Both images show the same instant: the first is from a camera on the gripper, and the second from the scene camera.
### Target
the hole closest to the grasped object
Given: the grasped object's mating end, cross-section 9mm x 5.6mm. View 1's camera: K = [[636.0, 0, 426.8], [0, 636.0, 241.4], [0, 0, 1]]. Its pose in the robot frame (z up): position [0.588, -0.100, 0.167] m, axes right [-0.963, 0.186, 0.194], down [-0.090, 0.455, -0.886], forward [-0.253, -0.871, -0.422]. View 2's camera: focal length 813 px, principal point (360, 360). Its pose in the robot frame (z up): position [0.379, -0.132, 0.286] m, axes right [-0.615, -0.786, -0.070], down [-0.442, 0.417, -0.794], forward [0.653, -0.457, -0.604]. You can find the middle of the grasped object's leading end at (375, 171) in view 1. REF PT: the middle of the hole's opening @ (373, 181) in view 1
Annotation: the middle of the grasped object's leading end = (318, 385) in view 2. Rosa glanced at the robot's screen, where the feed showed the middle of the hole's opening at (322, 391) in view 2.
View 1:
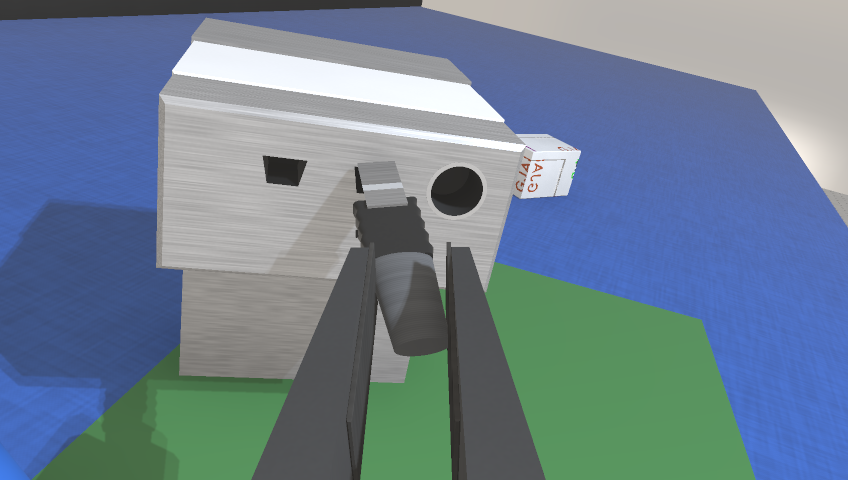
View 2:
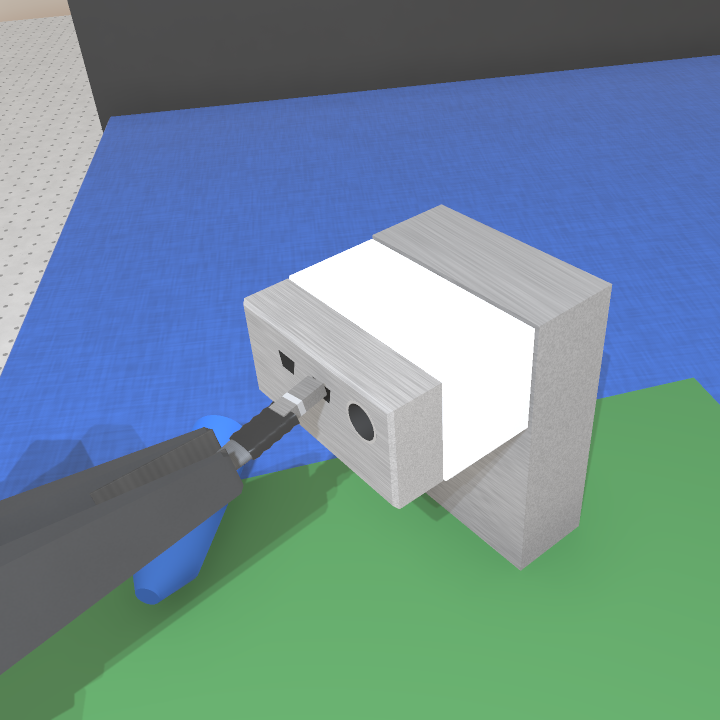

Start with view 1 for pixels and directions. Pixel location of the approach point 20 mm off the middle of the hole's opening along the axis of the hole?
(383, 216)
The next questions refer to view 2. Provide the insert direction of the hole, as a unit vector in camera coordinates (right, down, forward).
[0.79, -0.42, 0.46]
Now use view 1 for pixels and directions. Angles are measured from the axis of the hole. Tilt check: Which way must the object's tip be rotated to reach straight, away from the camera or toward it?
The tip must be rotated 12° away from the camera.
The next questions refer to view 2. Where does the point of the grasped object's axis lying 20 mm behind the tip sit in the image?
(273, 422)
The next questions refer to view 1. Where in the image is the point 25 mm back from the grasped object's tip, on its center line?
(393, 235)
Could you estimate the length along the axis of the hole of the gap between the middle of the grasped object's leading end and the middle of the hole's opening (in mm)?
1.0
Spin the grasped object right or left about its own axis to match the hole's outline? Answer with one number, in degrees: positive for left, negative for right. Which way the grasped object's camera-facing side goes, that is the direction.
-11
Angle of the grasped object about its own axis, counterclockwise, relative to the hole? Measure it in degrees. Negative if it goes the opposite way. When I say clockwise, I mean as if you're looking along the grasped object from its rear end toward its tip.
+11
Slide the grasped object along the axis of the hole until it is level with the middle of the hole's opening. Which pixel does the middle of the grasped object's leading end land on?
(375, 170)
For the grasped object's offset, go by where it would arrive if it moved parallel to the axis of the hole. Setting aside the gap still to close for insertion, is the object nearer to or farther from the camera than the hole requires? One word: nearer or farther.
nearer
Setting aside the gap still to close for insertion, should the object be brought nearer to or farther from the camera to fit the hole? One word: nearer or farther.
farther
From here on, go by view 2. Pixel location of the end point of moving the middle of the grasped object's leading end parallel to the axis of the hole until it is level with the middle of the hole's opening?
(321, 384)
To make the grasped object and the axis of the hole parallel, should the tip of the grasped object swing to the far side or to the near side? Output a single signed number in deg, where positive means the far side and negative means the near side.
+5
